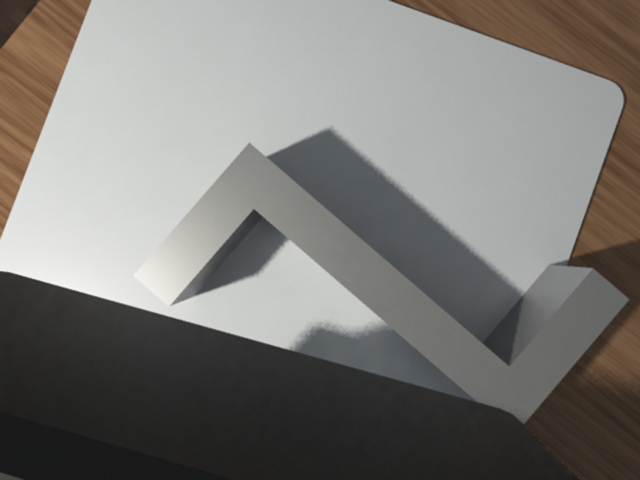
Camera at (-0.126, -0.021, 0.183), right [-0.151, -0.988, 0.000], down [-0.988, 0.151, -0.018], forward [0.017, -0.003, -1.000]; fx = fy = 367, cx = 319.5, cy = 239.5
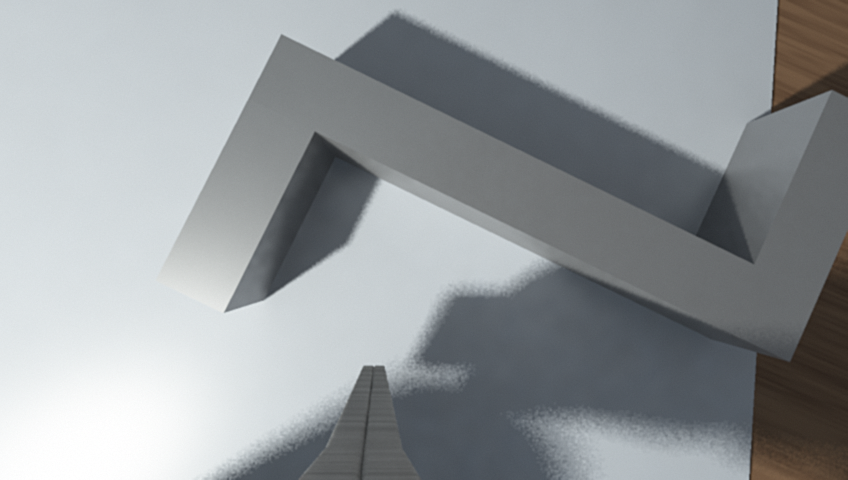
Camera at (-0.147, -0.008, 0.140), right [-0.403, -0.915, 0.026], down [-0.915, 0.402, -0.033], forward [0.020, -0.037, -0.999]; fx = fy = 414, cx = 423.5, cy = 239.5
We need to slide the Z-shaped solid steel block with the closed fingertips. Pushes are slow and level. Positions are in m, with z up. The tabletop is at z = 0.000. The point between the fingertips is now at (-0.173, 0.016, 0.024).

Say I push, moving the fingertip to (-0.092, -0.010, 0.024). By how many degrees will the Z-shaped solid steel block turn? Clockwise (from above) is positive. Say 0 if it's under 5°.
10

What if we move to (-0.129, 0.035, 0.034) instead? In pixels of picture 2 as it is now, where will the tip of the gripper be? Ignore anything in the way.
(233, 257)
